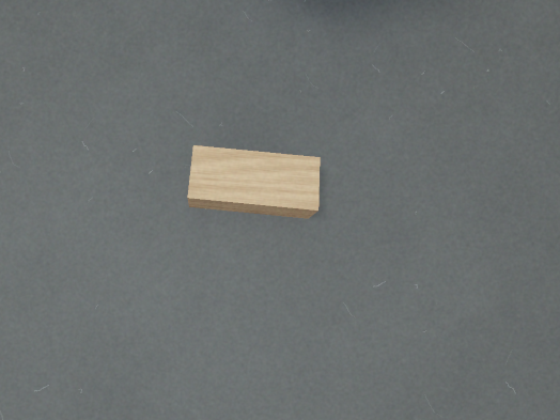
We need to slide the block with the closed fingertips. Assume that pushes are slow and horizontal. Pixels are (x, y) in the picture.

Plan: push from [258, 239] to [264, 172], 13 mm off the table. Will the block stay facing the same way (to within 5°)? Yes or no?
No
